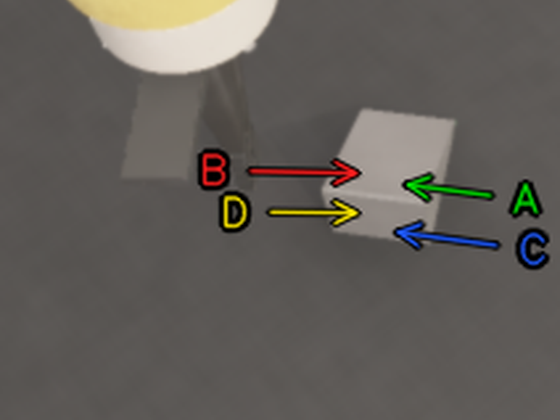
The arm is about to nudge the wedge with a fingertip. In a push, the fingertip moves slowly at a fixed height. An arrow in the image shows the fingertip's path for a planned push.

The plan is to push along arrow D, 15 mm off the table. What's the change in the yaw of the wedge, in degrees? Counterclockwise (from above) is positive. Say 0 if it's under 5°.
15
